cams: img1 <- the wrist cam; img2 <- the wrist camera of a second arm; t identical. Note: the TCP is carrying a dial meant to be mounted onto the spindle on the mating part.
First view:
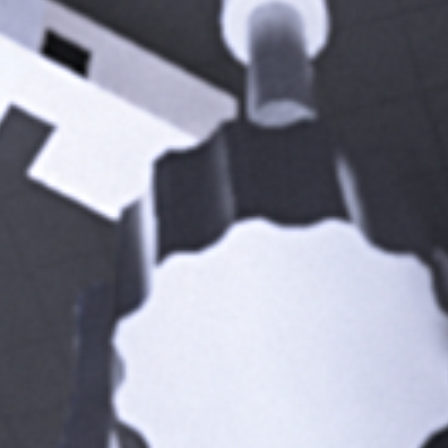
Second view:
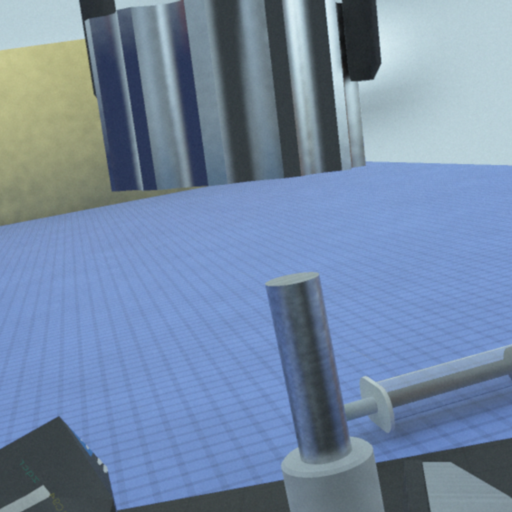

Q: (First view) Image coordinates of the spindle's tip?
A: (282, 130)
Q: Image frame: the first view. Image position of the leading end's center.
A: (267, 253)
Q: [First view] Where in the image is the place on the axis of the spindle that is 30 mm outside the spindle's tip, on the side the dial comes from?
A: (293, 280)
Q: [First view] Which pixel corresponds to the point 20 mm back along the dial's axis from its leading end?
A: (286, 364)
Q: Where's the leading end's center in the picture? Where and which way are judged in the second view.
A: (240, 177)
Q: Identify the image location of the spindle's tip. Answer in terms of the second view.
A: (292, 278)
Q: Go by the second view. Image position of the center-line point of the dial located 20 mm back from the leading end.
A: (221, 27)
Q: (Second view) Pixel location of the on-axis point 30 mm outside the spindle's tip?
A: (251, 73)
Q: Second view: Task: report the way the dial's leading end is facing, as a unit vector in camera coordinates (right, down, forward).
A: [0.09, 0.97, 0.22]
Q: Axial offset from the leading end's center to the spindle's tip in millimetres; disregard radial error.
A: 16.4 mm
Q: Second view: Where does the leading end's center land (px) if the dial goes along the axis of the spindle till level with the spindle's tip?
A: (263, 290)
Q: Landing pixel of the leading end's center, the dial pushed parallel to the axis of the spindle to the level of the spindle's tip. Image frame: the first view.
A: (264, 174)
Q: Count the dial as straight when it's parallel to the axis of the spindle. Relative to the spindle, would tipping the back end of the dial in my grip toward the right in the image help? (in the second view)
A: No
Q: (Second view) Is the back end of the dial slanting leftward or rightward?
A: It slants rightward.
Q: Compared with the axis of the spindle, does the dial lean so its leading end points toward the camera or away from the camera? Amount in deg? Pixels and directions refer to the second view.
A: toward, 1°
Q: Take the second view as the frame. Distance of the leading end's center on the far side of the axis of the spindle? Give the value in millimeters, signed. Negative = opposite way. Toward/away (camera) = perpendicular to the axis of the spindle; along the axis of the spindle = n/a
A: -5.0
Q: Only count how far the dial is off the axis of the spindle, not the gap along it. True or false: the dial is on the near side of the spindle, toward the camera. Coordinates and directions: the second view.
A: True
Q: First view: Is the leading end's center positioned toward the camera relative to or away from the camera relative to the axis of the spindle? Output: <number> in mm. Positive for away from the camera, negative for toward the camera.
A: 6.1
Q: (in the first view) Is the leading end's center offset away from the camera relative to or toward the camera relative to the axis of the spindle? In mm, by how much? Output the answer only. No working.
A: away, 6.1 mm
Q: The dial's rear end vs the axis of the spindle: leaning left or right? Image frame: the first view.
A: right
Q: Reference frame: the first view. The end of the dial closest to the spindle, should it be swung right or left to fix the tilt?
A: It should be swung right.
